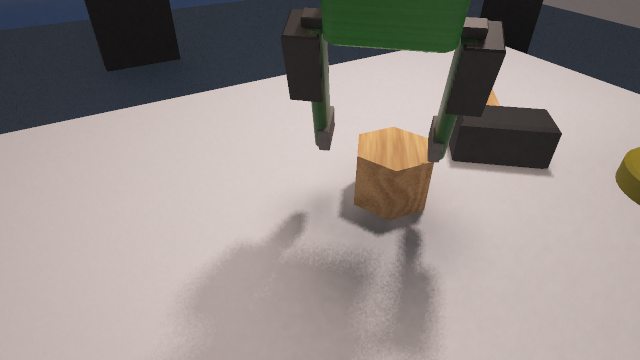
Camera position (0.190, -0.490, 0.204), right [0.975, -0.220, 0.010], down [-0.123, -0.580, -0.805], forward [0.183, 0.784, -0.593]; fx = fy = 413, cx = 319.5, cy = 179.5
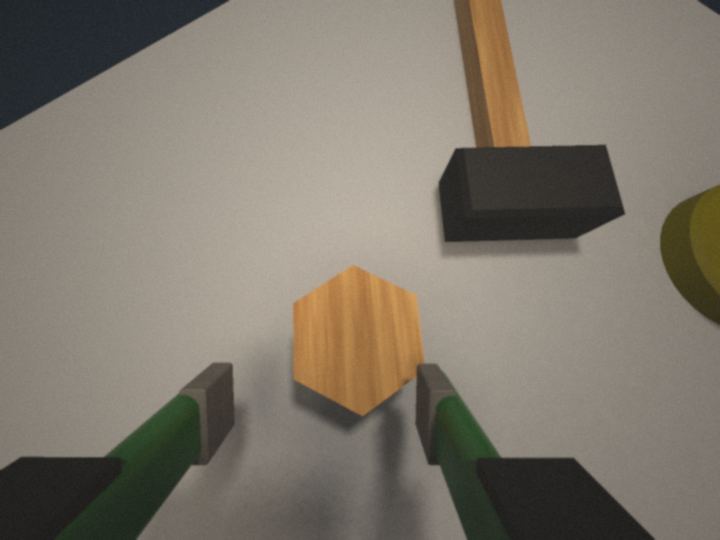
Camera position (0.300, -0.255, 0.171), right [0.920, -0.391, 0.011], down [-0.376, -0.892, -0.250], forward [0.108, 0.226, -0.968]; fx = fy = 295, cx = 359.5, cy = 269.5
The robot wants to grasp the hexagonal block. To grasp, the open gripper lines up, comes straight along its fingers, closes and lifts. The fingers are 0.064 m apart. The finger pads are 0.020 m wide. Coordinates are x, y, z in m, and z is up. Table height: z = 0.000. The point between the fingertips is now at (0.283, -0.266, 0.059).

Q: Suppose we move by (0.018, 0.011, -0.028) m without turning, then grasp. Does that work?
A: Yes

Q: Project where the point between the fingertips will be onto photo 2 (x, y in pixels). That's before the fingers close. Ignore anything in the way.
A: (360, 344)

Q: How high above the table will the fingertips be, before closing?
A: 0.031 m
